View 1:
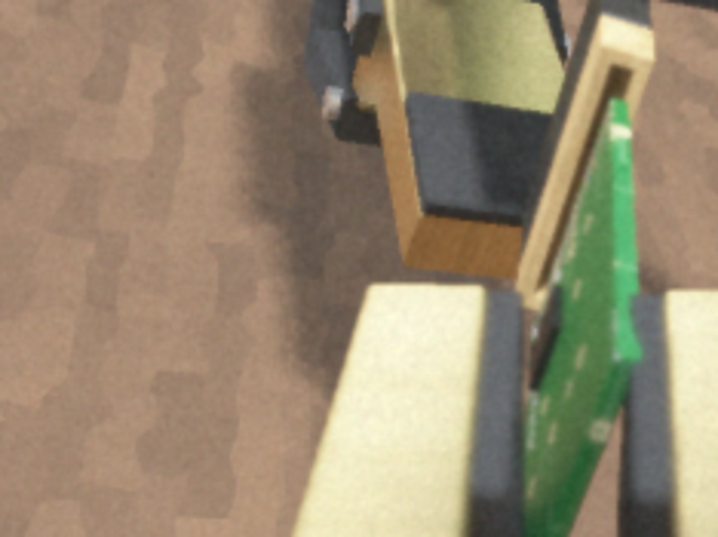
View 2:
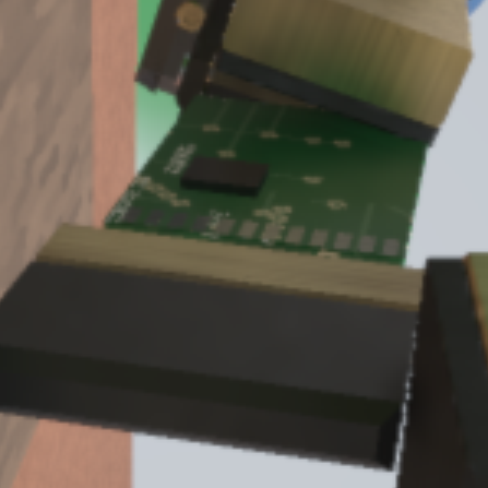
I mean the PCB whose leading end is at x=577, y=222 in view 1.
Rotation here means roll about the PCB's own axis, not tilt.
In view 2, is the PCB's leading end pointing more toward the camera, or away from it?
toward
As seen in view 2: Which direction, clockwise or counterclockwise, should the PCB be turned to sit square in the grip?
clockwise
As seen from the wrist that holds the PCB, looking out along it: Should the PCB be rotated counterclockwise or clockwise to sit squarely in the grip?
counterclockwise
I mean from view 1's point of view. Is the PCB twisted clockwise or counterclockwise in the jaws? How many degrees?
clockwise, 16 deg
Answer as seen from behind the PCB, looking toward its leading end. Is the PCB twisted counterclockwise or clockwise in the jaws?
clockwise
